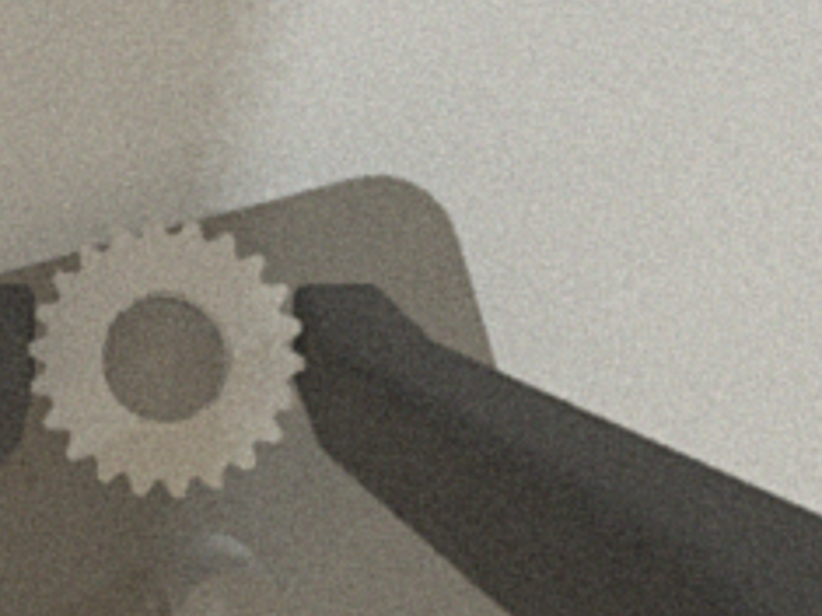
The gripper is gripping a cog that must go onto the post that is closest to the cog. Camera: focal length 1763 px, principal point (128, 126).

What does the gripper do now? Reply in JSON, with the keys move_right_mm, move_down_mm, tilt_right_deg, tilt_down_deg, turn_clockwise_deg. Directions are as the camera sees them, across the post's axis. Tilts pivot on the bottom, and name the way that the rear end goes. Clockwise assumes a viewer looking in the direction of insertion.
{"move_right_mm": 0.0, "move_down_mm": 0.0, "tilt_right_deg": 0, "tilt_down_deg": 0, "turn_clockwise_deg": 0}
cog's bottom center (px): (164, 358)
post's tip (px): (162, 360)
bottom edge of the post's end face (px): (162, 420)
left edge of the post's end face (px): (103, 360)
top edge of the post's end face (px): (162, 301)
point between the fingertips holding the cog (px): (163, 335)
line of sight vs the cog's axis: 2°
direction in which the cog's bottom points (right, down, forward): [0.00, 0.15, 0.99]
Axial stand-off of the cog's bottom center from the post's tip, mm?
Can't tell exactly from nearly end-on: about 0 to 14 mm. A side view would settle it.
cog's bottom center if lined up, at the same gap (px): (163, 359)
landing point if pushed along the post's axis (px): (163, 360)
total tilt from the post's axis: 0°
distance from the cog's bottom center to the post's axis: 0.0 mm
